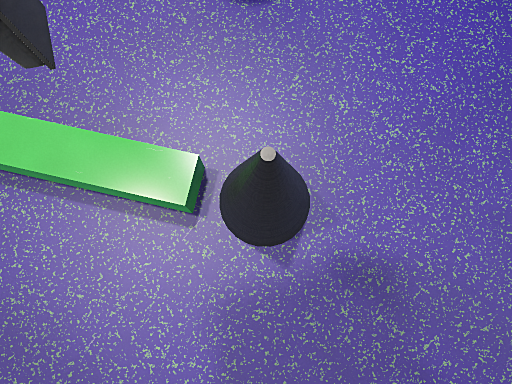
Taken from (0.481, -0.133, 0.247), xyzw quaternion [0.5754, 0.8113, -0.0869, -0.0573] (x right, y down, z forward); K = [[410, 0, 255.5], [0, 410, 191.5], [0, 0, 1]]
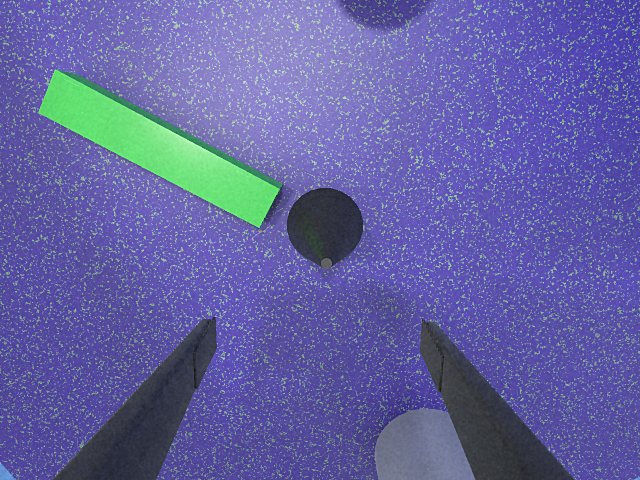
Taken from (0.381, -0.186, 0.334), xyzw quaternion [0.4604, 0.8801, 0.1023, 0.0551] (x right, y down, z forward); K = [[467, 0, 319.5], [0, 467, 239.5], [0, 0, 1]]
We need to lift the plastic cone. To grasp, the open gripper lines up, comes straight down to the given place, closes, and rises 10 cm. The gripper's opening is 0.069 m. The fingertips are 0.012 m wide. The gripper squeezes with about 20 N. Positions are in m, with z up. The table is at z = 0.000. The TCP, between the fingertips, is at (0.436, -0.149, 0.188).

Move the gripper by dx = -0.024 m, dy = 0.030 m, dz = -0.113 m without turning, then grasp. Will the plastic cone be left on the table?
Yes

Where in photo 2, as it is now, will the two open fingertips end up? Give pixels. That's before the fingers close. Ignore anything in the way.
(326, 244) and (447, 245)

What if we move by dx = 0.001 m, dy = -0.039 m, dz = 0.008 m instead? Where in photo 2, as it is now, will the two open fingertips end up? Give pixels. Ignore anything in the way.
(103, 279) and (326, 282)

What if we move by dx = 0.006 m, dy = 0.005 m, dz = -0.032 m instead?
(237, 316) and (406, 319)

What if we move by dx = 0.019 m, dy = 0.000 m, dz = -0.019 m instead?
(201, 349) and (380, 352)

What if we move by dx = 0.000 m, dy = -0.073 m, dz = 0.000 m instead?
(21, 211) and (238, 214)

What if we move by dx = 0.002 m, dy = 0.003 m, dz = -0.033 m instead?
(238, 306) and (407, 308)
